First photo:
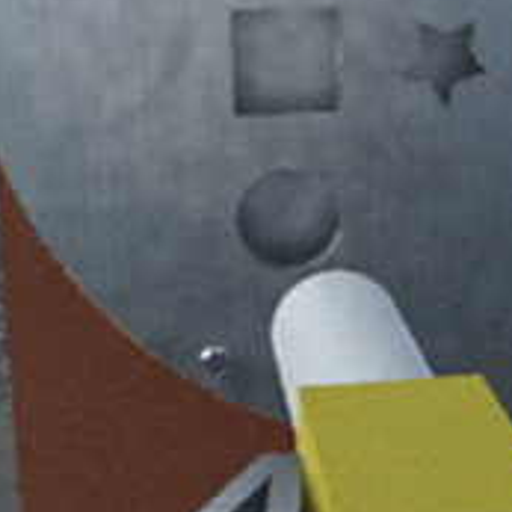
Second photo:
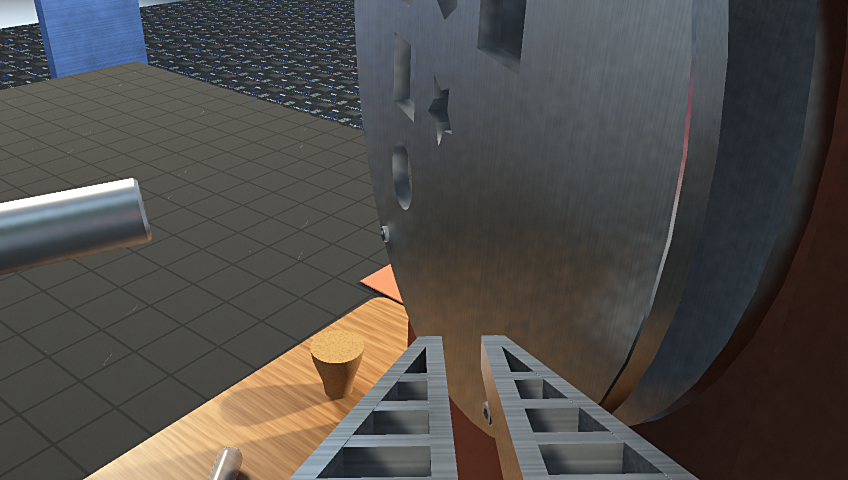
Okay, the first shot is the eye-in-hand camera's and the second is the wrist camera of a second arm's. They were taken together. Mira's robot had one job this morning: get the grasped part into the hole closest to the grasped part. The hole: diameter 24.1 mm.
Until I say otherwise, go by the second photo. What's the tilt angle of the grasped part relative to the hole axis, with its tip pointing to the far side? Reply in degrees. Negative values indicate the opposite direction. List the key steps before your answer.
Tip at [144, 209]
30 mm back along its center line: [38, 231]
If it were straight, that would be at [37, 220]
The difference has a component of 1.2 px to the near side
At about 0.76 px/mm, that's 1.2 / 0.76 = 1.6 mm
Its tail end leans asin(1.6 / 30) = 3° that way, so its tip points to the far side
Answer: 3

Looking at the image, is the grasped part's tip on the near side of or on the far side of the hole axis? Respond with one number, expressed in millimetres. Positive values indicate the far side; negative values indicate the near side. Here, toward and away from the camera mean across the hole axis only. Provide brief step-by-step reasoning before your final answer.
Tip at [144, 209], hole at [401, 175]
Gap along the axis ≈ 84.8 mm
Pushed straight in, it lands at [407, 182]
Its miss has a component of 4.6 px to the near side
Scale that way ≈ 0.79 px/mm
Offset = 4.6 / 0.79 = 5.8 mm
Answer: -5.8

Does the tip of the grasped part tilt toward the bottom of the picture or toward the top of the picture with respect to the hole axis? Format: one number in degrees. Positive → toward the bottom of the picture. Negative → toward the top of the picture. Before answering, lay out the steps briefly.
Tip at [144, 209]
30 mm back along its center line: [38, 231]
If it were straight, that would be at [37, 220]
The difference has a component of 10.9 px toward the bottom of the picture
At about 3.4 px/mm, that's 10.9 / 3.4 = 3.2 mm
Its tail end leans asin(3.2 / 30) = 6° that way, so its tip points toward the top of the picture
Answer: -6

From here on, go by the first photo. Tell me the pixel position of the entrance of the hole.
[289, 221]

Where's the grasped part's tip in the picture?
[334, 329]

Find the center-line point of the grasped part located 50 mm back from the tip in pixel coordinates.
[393, 475]

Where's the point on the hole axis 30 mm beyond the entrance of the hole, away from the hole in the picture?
[290, 251]

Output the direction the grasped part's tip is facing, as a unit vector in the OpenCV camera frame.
[-0.15, -0.32, 0.93]

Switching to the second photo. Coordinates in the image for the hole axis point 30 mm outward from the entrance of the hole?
[317, 184]

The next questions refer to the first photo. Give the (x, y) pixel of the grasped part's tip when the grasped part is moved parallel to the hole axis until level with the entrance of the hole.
[316, 219]
